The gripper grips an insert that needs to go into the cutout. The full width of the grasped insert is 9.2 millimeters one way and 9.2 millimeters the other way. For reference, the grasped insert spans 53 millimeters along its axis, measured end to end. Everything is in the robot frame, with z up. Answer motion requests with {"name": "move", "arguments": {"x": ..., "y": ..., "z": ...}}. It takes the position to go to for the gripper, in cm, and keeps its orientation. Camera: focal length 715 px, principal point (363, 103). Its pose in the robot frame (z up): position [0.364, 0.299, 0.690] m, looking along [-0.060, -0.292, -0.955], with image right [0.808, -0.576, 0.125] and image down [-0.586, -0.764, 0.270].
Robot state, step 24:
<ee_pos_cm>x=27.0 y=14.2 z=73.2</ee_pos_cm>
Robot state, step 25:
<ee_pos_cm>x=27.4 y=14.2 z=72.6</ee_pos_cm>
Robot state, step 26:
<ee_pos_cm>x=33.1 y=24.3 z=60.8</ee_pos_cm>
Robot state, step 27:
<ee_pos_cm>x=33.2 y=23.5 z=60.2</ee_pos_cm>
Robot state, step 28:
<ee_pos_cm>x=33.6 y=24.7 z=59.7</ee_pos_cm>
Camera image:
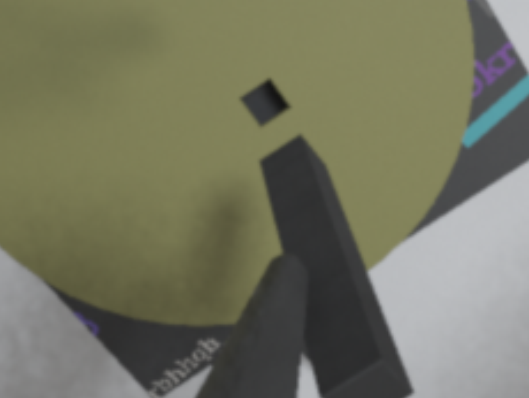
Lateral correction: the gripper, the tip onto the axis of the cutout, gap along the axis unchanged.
{"name": "move", "arguments": {"x": 32.8, "y": 24.5, "z": 59.7}}
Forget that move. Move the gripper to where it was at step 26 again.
{"name": "move", "arguments": {"x": 33.1, "y": 24.3, "z": 60.8}}
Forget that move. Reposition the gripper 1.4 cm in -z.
{"name": "move", "arguments": {"x": 33.6, "y": 24.7, "z": 58.3}}
